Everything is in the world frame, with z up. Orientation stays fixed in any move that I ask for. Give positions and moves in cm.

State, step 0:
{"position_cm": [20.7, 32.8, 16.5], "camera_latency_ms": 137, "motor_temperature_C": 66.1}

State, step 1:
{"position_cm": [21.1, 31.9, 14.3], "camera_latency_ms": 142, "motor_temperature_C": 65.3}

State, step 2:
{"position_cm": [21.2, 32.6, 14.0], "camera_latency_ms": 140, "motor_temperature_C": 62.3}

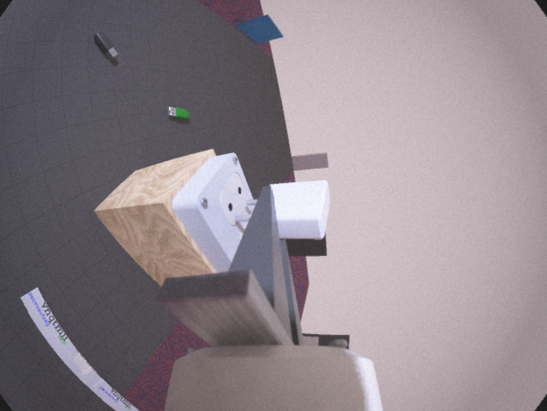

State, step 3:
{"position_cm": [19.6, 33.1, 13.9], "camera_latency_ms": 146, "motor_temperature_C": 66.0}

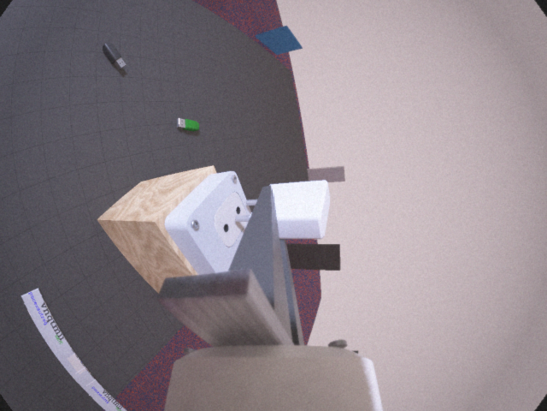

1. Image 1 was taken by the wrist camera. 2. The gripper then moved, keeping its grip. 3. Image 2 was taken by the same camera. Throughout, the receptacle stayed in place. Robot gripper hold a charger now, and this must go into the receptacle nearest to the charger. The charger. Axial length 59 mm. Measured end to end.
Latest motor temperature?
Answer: 66.0 C
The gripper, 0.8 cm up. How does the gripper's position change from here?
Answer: [0.0, 0.0, 0.8]
